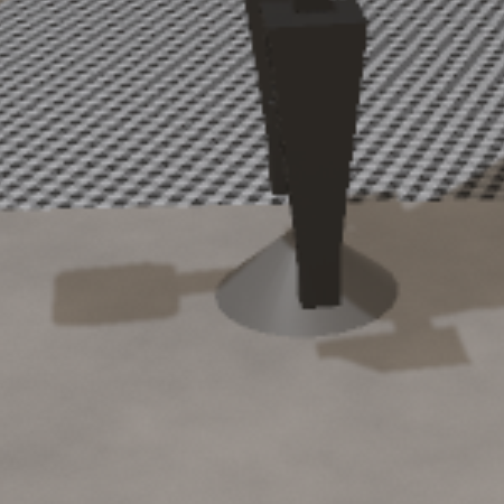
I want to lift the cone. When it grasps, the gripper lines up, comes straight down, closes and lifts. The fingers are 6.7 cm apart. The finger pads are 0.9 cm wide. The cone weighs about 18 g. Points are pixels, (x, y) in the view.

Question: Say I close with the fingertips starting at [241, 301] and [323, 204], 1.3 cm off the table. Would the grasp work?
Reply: No
